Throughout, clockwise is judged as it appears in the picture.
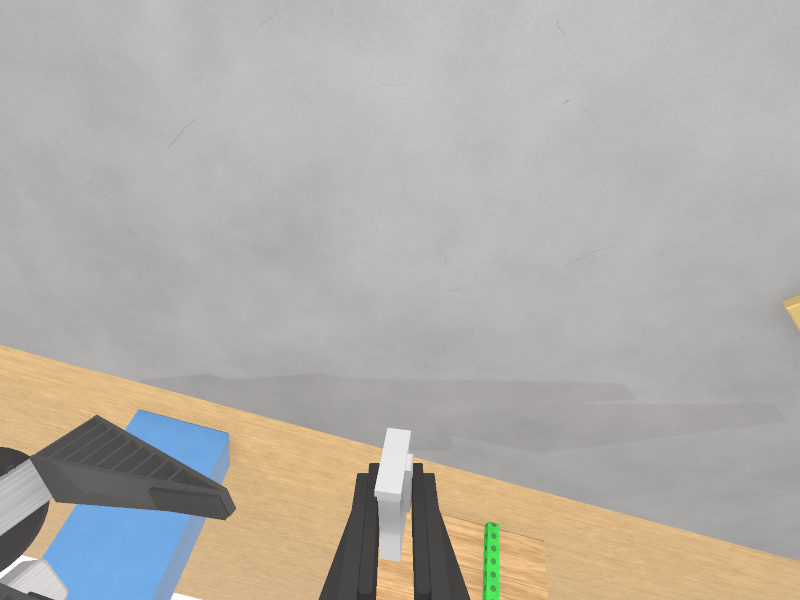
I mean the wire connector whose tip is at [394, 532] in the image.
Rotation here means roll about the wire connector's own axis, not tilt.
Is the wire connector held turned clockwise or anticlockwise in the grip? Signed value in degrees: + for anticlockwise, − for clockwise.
-8
